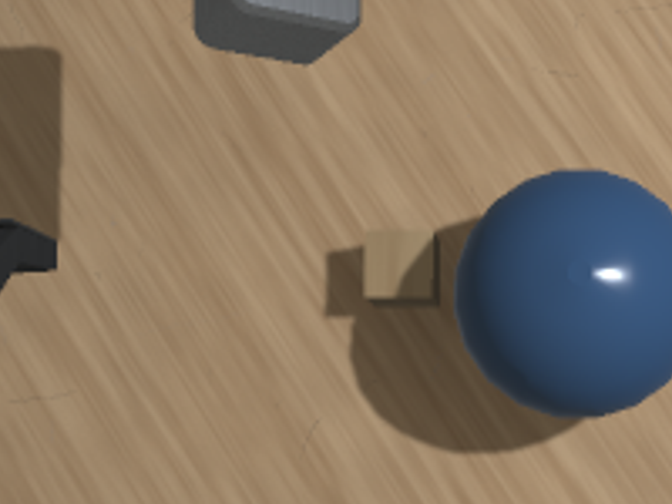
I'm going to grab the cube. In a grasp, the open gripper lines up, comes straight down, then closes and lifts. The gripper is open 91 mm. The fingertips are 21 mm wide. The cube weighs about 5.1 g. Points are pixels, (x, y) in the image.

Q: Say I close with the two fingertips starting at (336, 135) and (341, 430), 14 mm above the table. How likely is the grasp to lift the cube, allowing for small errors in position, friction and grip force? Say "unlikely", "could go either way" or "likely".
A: could go either way
